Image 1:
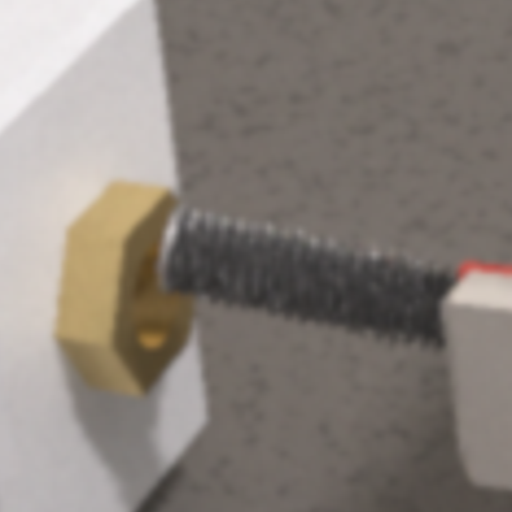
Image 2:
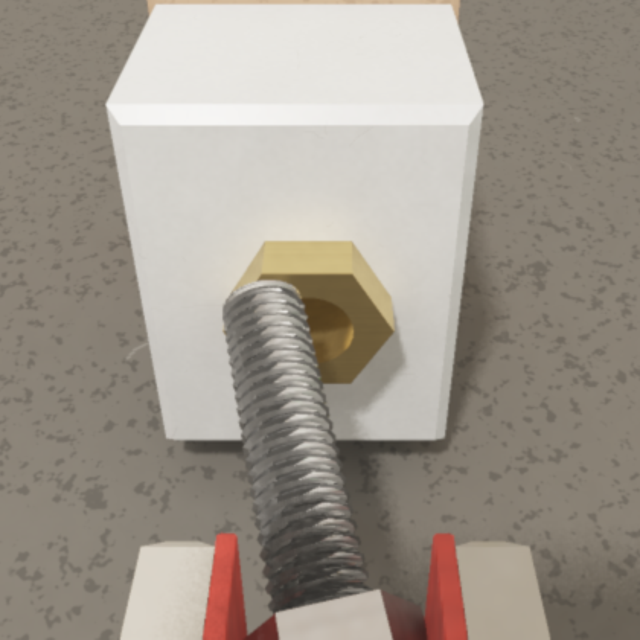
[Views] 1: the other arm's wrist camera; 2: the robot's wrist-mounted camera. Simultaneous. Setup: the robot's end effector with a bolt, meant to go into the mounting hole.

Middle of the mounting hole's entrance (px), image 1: [158, 291]
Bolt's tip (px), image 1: [168, 247]
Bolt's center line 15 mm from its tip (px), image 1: [343, 286]
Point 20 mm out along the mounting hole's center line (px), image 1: [370, 324]
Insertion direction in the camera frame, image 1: [-0.89, -0.06, 0.45]
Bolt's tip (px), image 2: [261, 303]
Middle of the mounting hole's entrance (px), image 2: [308, 331]
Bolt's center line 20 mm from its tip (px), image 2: [300, 500]
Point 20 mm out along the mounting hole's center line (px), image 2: [302, 490]
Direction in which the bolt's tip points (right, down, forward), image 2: [-0.22, -0.74, 0.64]
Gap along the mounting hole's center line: 4.1 mm
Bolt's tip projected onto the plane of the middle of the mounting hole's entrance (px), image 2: [264, 277]
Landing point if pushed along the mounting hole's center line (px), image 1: [125, 241]

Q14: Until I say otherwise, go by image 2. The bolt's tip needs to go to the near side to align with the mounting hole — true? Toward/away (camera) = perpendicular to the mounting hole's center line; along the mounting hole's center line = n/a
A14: No

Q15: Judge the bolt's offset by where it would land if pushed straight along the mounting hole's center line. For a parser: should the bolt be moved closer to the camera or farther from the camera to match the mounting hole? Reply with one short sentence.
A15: It should be moved farther from the camera.

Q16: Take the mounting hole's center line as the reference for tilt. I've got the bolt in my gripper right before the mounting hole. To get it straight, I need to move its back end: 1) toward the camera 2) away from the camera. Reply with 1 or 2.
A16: 1

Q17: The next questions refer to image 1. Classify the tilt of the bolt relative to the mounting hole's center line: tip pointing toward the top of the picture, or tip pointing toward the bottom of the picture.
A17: Up

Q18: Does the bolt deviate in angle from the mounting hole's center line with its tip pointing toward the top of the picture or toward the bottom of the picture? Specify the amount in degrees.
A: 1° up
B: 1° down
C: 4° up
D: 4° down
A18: C

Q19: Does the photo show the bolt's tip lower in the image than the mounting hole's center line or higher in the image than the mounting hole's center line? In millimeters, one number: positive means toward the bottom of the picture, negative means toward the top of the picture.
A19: -3.8
